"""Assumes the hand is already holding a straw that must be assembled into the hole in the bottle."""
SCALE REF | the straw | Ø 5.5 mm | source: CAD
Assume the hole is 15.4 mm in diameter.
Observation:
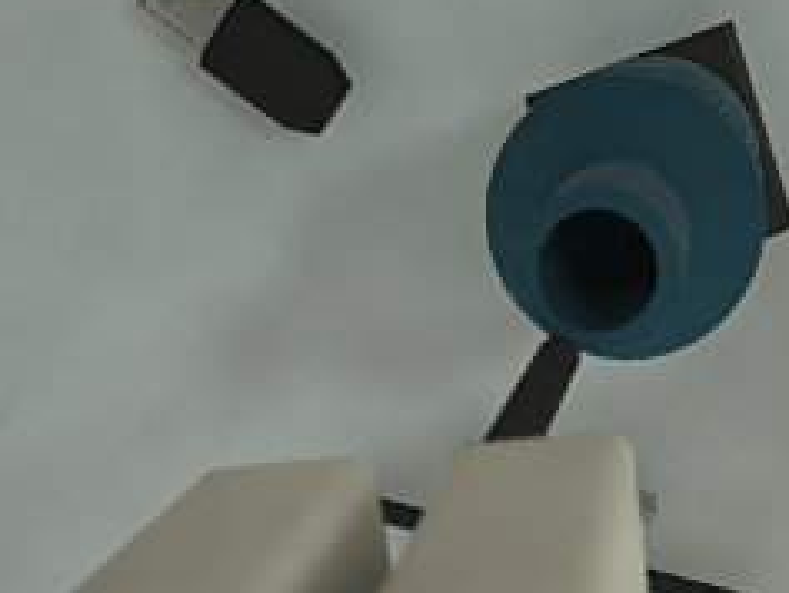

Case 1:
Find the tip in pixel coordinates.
(558, 356)
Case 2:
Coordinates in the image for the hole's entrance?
(597, 271)
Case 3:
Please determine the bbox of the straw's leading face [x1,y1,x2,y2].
[537, 335, 580, 377]
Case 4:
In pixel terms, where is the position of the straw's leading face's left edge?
(537, 356)
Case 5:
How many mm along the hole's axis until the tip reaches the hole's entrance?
Can't tell exactly when looking along the axis: probably 0 to 16 mm. A side view would settle it.
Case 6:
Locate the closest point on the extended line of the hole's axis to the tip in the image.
(595, 274)
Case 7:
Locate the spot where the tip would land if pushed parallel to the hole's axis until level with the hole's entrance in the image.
(560, 352)
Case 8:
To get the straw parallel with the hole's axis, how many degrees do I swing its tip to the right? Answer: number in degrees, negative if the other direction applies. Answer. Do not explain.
0
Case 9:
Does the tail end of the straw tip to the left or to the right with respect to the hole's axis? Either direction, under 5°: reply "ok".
ok
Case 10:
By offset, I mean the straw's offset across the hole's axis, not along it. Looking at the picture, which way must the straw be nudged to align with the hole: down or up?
Up
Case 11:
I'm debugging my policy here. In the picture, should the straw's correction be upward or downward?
Upward
